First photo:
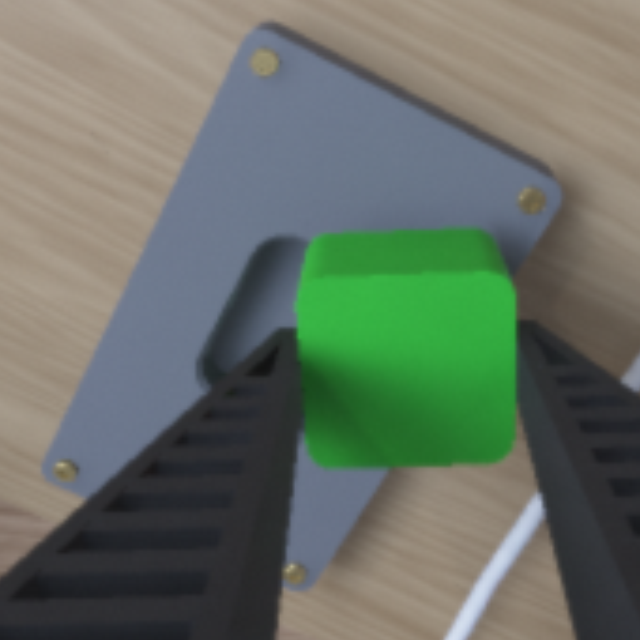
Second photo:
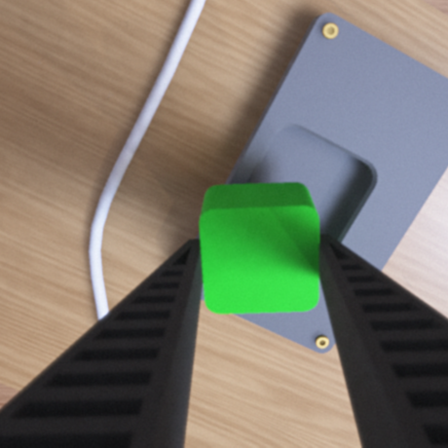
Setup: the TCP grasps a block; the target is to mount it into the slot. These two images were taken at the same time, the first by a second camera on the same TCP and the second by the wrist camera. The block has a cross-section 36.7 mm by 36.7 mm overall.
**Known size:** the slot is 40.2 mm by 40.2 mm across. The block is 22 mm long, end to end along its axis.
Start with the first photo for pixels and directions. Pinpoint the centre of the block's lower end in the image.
[403, 318]

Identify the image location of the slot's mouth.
[317, 351]

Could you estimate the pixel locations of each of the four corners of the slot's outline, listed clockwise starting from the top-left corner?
[272, 229], [449, 317], [358, 462], [190, 383]

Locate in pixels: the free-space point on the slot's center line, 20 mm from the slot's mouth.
[306, 405]

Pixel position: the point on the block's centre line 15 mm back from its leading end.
[406, 354]

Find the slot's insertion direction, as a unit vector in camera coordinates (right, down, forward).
[0.05, -0.34, 0.94]

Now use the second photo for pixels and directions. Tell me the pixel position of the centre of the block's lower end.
[258, 231]

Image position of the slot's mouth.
[305, 194]

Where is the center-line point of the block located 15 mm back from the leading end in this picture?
[259, 251]

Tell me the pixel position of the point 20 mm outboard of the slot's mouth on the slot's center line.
[315, 212]

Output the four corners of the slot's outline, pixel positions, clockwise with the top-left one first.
[284, 120], [380, 171], [325, 262], [231, 216]

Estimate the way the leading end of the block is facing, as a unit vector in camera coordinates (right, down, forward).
[0.01, -0.29, 0.96]

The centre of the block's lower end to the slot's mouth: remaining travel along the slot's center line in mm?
7.1 mm

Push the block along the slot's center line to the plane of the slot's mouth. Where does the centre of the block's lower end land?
[256, 224]

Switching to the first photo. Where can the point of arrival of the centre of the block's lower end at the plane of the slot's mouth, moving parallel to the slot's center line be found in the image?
[404, 302]

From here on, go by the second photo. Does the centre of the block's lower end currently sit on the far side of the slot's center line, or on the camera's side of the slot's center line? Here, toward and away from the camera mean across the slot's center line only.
far side

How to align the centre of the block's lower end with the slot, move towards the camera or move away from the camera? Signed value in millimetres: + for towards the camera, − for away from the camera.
5.0

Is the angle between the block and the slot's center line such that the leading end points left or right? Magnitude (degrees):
3 deg right

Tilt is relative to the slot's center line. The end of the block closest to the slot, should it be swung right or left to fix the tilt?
It should be swung left.

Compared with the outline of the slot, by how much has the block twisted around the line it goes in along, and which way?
Anticlockwise, 30°.

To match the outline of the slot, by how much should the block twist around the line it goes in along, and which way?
Clockwise, 30°.

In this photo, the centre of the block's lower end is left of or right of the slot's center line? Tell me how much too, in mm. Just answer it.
20.7 mm left

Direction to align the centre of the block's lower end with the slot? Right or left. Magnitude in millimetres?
20.7 mm right

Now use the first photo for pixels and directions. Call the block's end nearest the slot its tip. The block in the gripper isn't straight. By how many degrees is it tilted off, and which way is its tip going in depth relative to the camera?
3°, tip away from the camera

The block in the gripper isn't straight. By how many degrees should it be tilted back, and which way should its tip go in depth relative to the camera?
3°, tip toward the camera
